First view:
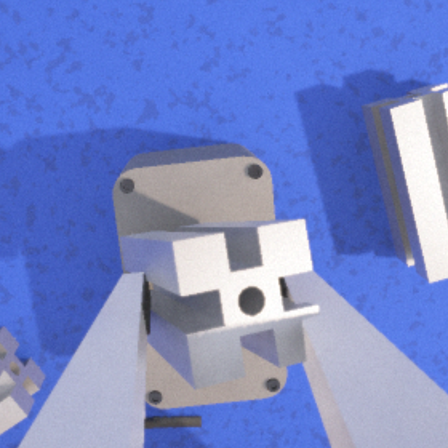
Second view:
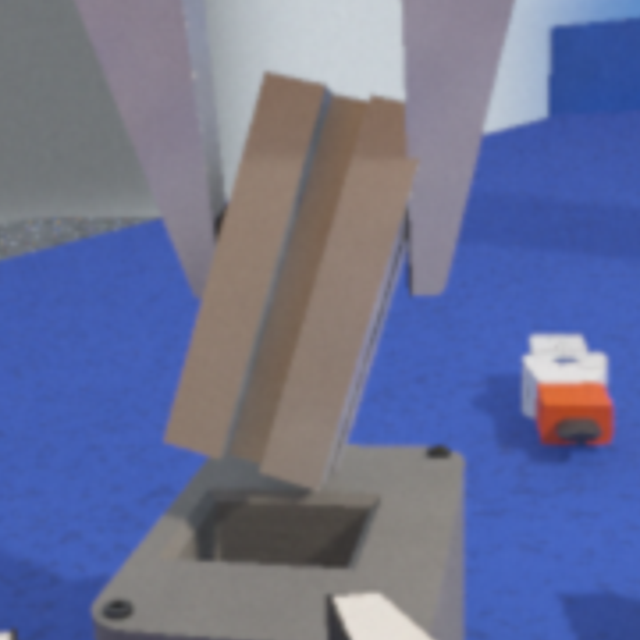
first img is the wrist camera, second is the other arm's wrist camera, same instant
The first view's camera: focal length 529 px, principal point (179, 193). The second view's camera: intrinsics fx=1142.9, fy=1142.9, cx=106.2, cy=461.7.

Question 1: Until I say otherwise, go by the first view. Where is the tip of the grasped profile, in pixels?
(170, 273)

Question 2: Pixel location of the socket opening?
(190, 292)

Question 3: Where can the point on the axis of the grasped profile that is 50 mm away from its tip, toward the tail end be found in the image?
(222, 291)

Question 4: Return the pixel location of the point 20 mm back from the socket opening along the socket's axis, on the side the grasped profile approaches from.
(192, 316)

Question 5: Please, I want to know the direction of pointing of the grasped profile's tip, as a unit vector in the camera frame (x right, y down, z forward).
[-0.27, 0.06, 0.96]

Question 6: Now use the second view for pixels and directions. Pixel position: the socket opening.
(274, 524)

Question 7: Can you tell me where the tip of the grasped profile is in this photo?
(255, 456)

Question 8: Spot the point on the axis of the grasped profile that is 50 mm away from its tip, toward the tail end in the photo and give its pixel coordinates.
(329, 202)

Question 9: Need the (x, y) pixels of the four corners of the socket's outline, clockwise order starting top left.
(215, 491), (371, 497), (345, 564), (170, 554)

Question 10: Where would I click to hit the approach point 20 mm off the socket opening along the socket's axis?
(269, 423)

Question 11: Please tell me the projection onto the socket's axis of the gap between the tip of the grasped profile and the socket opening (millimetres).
10 mm

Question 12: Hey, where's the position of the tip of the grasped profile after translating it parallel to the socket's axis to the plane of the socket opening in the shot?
(257, 501)

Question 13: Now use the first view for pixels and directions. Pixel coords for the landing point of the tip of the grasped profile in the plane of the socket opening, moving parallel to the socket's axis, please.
(171, 264)

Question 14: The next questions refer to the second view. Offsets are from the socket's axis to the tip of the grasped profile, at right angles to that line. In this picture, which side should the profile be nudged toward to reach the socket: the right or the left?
It should be nudged toward the right.

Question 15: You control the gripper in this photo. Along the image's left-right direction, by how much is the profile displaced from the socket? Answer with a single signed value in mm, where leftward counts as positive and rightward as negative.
+3 mm

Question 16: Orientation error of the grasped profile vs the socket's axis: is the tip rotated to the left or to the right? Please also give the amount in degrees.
left, 19 deg

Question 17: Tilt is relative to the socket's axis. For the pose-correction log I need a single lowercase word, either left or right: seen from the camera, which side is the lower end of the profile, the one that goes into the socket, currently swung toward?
left

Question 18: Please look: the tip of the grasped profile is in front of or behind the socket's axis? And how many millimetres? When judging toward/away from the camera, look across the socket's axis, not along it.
behind, 12 mm

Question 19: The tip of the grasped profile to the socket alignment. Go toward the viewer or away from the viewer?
toward

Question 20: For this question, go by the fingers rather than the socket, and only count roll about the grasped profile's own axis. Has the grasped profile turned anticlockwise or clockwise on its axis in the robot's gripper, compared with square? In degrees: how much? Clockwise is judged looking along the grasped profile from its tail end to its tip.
anticlockwise, 2 deg

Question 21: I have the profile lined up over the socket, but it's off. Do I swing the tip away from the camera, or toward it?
Away from the camera.

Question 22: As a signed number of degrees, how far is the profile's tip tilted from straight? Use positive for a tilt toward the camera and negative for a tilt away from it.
+9°

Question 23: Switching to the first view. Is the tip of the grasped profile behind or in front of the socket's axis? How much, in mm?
in front, 11 mm

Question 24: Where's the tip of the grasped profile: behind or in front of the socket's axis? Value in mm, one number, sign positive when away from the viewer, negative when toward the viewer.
-11

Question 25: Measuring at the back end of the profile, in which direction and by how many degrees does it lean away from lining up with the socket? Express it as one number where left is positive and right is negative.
-15°

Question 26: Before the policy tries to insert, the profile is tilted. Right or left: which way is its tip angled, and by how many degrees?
Left, 15 degrees
